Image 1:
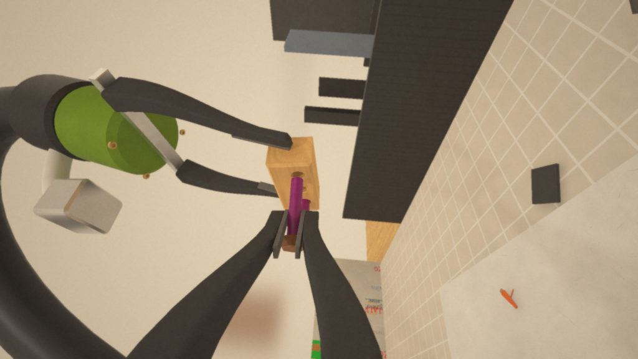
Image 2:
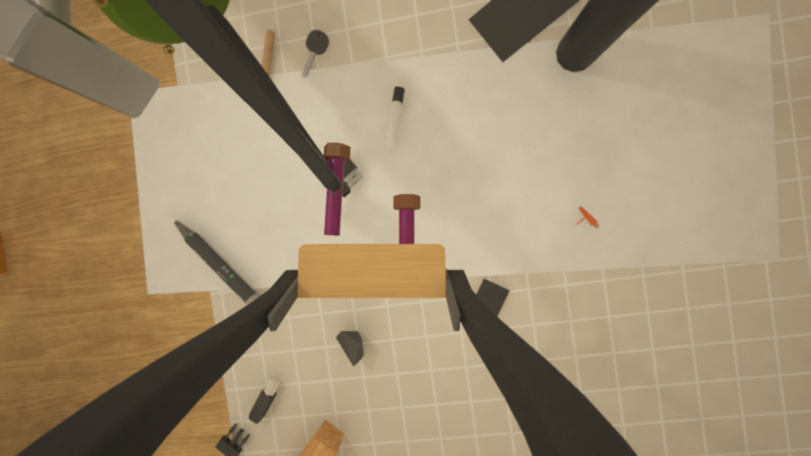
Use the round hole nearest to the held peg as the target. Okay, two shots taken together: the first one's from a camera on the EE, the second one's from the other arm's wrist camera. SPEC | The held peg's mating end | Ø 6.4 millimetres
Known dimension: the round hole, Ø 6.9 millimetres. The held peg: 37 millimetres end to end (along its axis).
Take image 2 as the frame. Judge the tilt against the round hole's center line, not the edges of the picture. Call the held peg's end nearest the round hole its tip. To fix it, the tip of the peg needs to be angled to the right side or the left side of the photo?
It needs to be angled to the right side.

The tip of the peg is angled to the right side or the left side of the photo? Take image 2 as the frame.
It is angled to the left side.

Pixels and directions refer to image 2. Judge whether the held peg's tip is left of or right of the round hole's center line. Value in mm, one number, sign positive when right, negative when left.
-1.0

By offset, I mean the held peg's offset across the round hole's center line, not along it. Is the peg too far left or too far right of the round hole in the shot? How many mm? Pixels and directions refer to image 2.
Left, 1.0 mm

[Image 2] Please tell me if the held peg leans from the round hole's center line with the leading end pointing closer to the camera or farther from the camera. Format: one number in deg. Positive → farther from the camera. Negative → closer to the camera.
1

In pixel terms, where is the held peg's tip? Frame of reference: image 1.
[297, 179]

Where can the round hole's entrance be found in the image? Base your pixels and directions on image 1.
[298, 175]

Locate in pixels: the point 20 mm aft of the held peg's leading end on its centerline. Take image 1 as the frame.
[294, 215]

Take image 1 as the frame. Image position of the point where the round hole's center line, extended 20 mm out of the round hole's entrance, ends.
[295, 208]

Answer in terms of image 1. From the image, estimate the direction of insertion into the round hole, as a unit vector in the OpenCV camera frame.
[0.02, -0.83, 0.55]

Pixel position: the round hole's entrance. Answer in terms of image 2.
[334, 244]

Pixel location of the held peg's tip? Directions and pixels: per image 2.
[331, 235]

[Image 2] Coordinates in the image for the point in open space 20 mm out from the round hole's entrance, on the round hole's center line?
[334, 194]

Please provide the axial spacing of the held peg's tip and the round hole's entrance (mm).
3.5

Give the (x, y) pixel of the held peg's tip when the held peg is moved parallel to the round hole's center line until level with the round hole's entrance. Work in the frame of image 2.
[331, 244]

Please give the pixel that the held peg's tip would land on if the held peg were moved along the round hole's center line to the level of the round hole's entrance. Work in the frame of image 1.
[297, 174]

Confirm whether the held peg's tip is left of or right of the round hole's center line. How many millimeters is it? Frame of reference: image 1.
0.3 mm left
